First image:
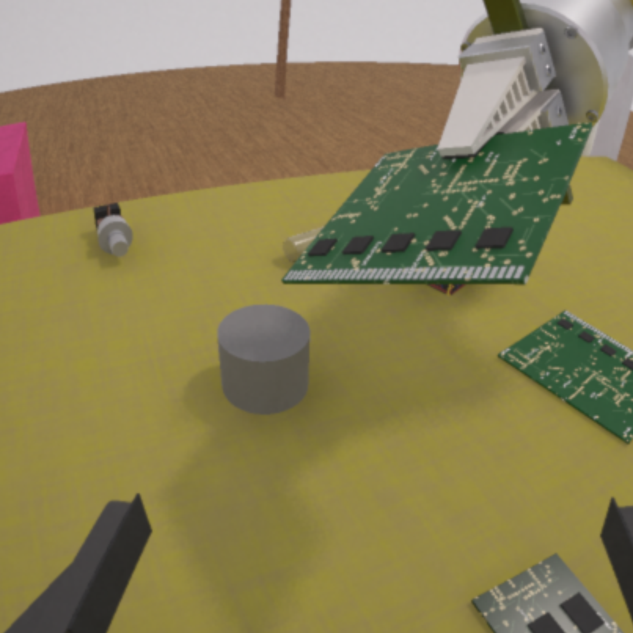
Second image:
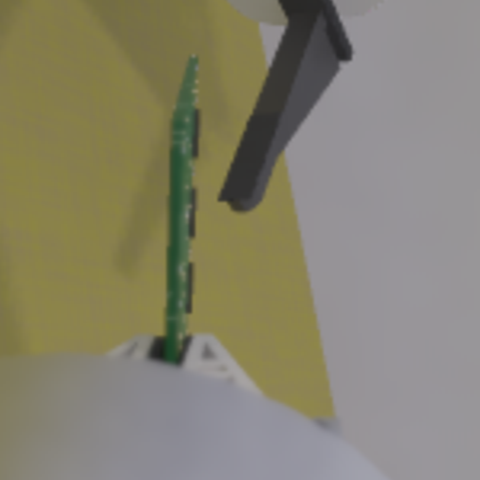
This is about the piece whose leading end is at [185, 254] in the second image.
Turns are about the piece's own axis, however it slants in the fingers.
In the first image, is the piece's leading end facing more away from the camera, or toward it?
Toward

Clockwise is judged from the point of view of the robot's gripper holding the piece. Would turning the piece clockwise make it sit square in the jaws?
No

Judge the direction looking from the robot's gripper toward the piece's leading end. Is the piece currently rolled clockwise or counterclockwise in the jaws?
Clockwise
